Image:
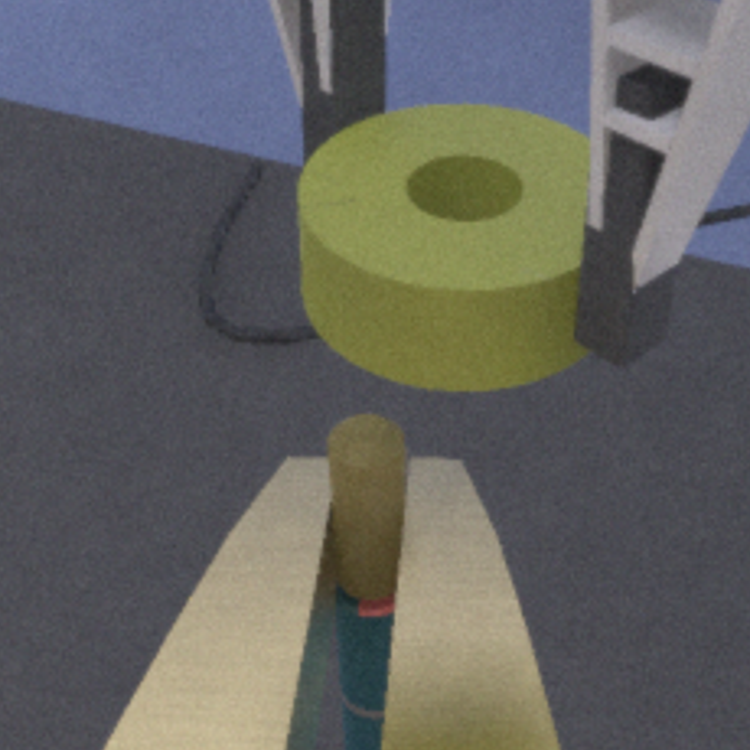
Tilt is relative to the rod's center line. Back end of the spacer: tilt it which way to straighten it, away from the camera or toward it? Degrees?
Away from the camera, 2°
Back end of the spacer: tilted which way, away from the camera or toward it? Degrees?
Toward the camera, 2°
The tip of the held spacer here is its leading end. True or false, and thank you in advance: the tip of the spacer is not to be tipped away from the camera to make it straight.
True
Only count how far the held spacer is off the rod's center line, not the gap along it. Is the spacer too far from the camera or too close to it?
Too close to the camera, by 3.9 mm.
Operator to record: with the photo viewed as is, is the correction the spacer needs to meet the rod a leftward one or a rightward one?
Leftward
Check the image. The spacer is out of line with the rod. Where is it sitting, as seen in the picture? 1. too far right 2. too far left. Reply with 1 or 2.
1
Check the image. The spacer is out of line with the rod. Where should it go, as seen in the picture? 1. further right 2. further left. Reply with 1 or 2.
2
